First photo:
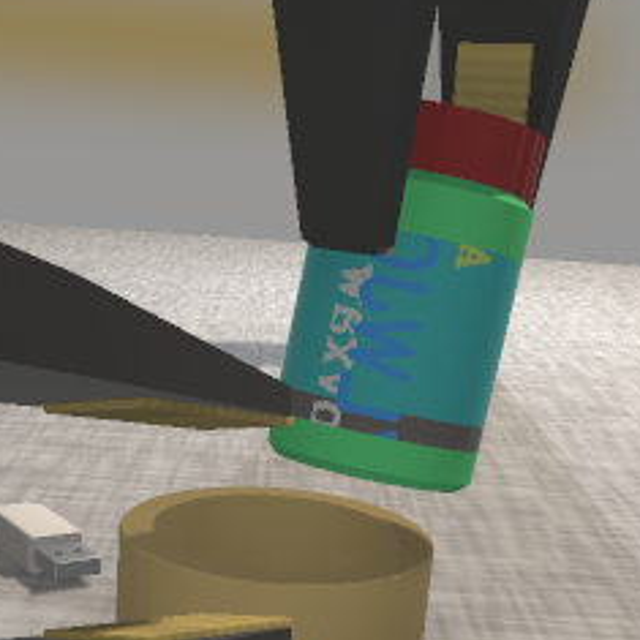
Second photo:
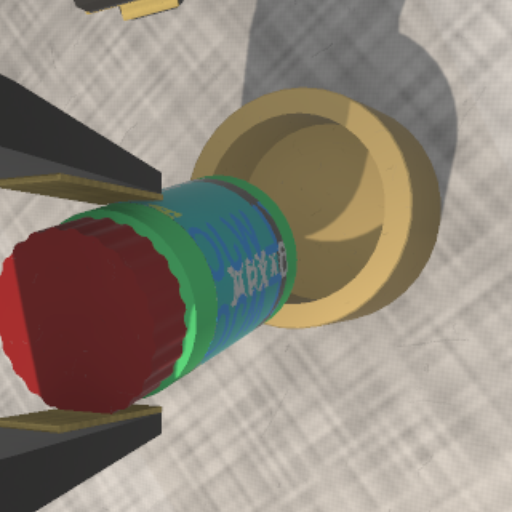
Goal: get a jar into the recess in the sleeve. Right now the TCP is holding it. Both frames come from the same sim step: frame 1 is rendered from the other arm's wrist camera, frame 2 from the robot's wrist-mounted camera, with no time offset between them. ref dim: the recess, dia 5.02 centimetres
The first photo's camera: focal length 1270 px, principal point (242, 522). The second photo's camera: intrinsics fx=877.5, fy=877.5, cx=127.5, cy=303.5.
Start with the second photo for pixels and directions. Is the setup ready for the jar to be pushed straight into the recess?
No. Tilt the jar's tail end 11.7° up in the image, pivoting on its leading end. Shift the jar 12.3 mm up in the image and 11.7 mm towards the camera. Then guide it straight in.
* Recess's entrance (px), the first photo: (276, 530)
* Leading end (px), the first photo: (366, 470)
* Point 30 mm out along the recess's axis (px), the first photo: (288, 384)
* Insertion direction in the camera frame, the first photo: [-0.07, 0.95, 0.30]
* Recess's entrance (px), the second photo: (290, 209)
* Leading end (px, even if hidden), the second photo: (225, 253)
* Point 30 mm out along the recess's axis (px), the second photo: (241, 204)
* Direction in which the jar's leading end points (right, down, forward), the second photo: [0.54, -0.25, 0.81]
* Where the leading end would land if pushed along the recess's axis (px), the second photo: (247, 253)
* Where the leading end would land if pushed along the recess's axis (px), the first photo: (359, 534)
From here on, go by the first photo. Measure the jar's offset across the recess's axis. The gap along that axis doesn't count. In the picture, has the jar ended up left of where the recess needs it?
No
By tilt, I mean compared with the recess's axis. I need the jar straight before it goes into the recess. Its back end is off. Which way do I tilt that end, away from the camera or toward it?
Toward the camera.
